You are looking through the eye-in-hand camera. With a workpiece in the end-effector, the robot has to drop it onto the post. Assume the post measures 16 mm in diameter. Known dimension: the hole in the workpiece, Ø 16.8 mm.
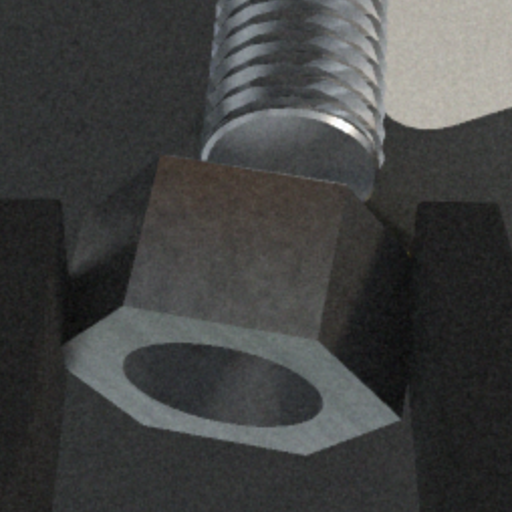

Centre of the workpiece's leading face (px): (253, 241)
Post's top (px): (289, 173)
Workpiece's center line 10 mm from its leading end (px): (230, 347)
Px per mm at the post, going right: 11.7
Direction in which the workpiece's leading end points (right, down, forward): [0.21, -0.90, 0.38]
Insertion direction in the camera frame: [0.10, -0.83, 0.55]
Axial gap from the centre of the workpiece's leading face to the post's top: 5.5 mm
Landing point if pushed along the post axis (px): (258, 191)
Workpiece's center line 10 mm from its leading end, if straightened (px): (244, 337)
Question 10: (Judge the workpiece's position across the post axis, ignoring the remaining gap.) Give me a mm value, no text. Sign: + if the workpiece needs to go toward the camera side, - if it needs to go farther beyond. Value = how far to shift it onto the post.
2.7
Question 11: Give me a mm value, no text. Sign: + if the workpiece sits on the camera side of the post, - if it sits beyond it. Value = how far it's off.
-2.7
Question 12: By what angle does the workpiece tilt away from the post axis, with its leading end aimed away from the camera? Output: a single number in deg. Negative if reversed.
-11
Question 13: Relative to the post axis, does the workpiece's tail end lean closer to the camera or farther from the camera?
Farther
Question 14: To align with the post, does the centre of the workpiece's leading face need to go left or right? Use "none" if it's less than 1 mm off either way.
Right
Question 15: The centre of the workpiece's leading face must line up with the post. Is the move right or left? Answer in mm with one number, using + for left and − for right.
-2.6
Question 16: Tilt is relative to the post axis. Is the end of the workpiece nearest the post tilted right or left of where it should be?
right
